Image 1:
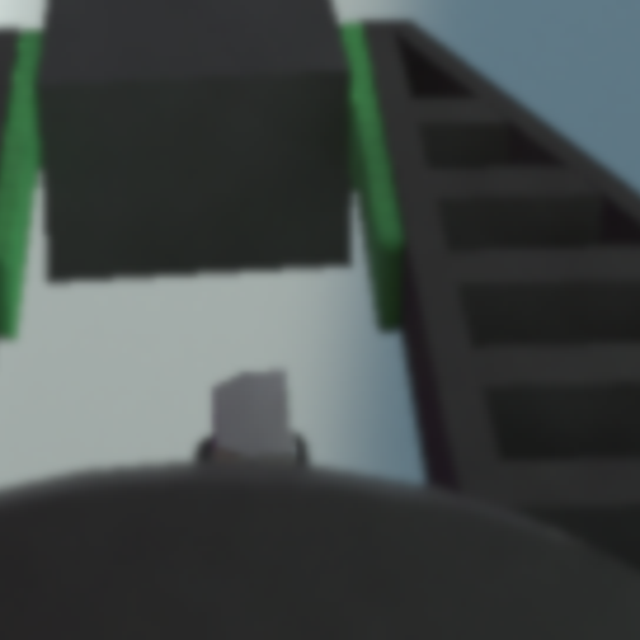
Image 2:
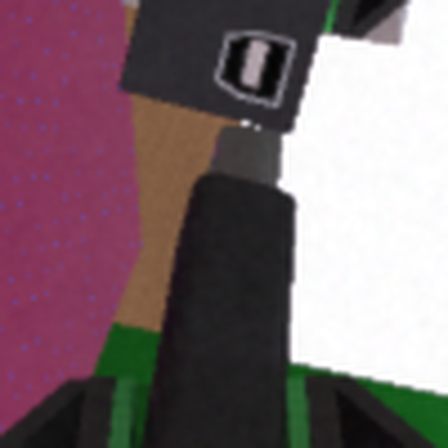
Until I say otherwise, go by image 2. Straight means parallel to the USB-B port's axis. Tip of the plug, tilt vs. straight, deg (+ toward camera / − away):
12°

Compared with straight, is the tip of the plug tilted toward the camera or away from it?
The tip is tilted 12° toward the camera.

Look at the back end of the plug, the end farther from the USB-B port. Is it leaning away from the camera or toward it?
Away
